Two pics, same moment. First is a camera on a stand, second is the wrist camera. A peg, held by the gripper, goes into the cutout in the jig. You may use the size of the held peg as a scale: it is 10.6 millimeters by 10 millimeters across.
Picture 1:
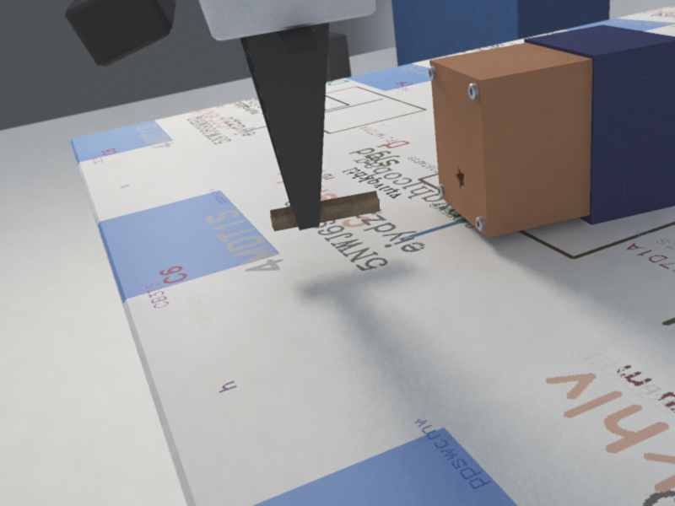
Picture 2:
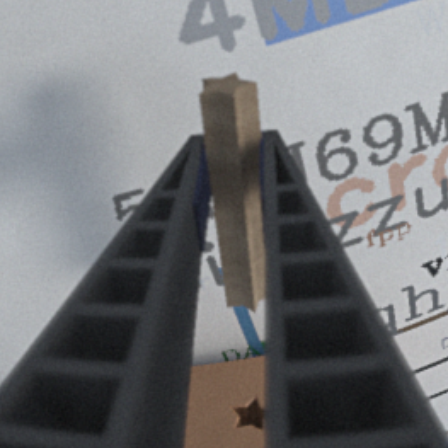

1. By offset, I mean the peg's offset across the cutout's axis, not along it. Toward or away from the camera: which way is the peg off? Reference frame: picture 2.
Away from the camera
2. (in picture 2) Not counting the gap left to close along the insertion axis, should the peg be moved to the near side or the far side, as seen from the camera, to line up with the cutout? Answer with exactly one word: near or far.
near
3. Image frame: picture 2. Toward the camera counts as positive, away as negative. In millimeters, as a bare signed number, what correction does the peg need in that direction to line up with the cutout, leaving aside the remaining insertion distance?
4.0
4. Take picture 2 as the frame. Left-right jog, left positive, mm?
2.3 mm
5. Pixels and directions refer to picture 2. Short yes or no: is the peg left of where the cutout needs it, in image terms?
No
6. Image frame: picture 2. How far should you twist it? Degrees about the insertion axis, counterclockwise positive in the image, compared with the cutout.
+9.6
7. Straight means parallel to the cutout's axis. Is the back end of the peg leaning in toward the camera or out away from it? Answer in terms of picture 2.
toward
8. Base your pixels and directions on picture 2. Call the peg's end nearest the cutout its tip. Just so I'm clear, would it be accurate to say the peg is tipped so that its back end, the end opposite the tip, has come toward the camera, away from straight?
Yes
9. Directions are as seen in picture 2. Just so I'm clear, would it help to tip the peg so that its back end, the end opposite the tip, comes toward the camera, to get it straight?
No
